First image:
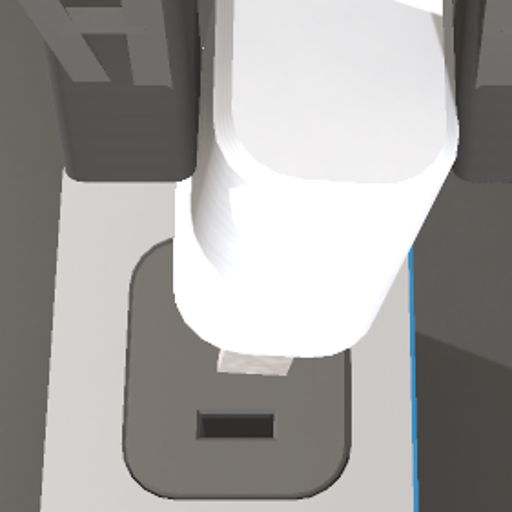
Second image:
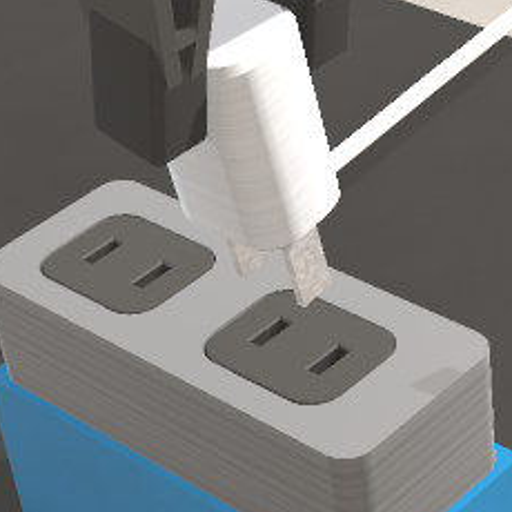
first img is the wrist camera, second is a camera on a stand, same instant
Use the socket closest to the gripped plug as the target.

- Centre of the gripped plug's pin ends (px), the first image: (252, 303)
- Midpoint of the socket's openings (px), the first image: (238, 363)
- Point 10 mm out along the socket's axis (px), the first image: (234, 327)
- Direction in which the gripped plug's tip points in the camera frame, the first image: [-0.16, 0.45, 0.88]
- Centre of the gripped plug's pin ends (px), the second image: (284, 280)
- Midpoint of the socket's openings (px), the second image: (298, 344)
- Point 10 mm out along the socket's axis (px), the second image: (292, 294)
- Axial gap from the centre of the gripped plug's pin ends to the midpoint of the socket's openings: 14 mm
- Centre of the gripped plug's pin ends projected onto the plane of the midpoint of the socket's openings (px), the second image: (294, 352)
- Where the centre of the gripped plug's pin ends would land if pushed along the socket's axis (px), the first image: (257, 355)
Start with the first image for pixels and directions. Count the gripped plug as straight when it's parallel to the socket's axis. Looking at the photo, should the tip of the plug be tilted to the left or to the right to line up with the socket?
To the right.
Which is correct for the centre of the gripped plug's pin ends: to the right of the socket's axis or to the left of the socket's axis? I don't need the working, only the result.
Right
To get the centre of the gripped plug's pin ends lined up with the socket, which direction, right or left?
Left
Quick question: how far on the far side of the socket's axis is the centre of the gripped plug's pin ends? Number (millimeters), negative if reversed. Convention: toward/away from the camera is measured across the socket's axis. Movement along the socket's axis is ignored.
1
